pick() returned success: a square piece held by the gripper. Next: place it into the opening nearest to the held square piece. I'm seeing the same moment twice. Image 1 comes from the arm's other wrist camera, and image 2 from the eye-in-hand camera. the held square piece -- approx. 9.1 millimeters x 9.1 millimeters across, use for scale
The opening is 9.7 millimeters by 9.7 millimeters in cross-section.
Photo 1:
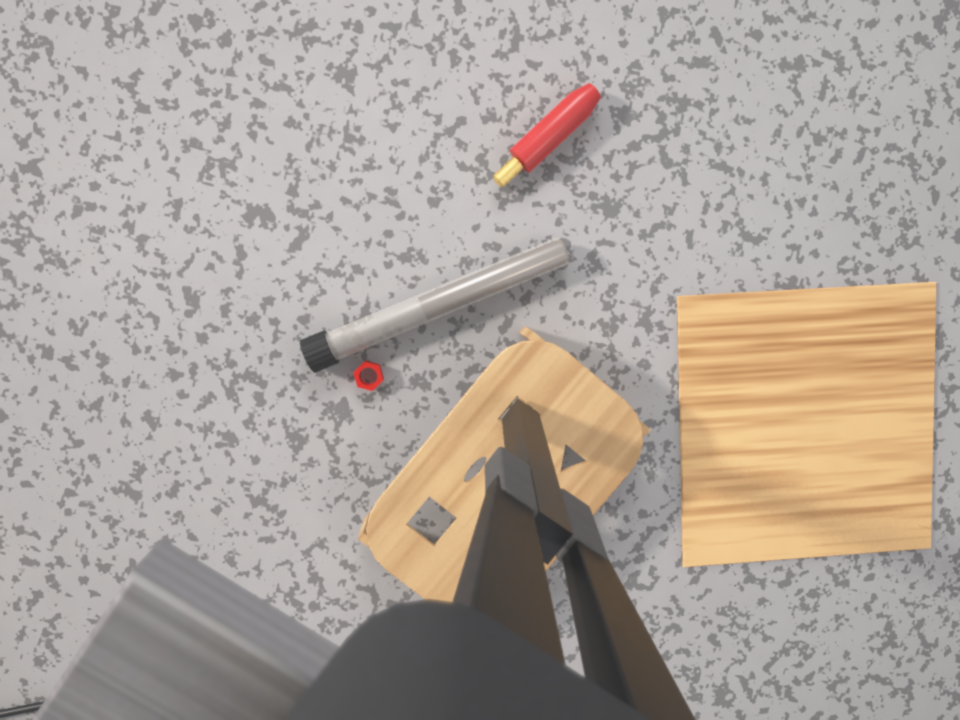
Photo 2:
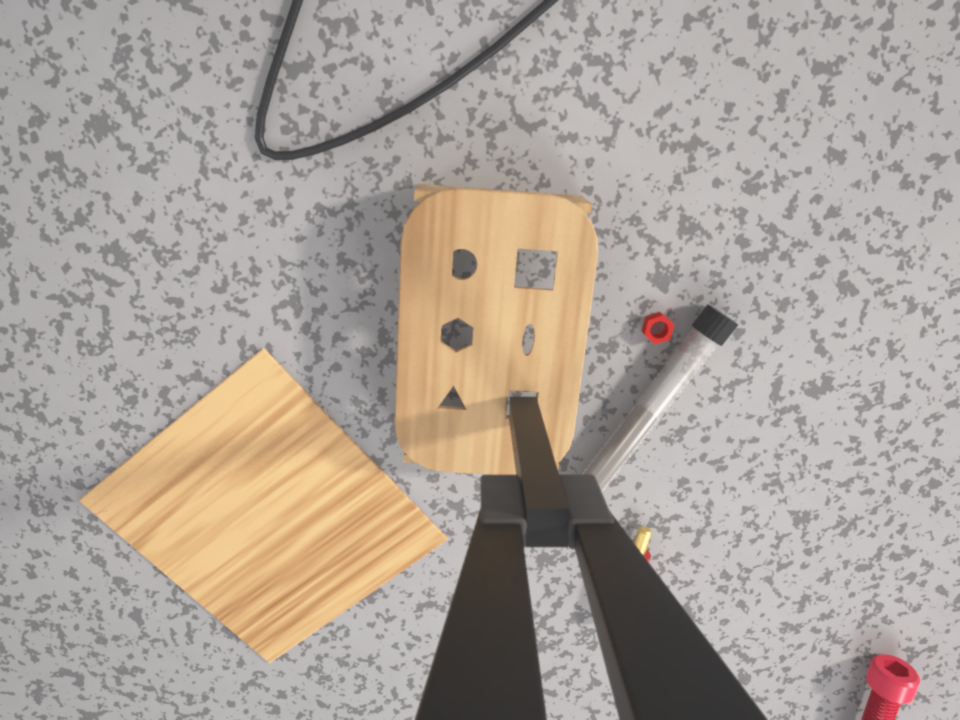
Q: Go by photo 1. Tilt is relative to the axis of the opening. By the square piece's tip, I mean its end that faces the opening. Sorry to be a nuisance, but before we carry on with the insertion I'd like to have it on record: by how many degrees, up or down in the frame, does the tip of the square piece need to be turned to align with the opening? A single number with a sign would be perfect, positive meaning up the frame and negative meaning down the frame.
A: -7°
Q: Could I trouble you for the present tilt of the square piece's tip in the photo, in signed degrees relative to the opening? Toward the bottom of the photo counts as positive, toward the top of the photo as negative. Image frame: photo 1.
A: -7°
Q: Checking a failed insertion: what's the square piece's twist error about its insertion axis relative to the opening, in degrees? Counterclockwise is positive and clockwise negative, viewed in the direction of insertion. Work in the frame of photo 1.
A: 4°
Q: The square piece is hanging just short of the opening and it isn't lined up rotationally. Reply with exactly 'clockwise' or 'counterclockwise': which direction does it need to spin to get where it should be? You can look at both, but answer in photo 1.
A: clockwise
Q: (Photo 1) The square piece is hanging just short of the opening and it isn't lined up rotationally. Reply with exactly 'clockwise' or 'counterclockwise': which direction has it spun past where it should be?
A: counterclockwise
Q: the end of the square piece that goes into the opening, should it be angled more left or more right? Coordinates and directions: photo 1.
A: left
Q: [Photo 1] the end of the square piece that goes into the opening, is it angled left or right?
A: right
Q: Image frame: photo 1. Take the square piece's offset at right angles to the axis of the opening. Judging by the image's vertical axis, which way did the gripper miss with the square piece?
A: Up
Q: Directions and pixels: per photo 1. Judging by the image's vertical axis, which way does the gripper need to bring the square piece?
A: Down
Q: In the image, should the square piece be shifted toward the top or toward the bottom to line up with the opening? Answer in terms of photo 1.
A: Toward the bottom
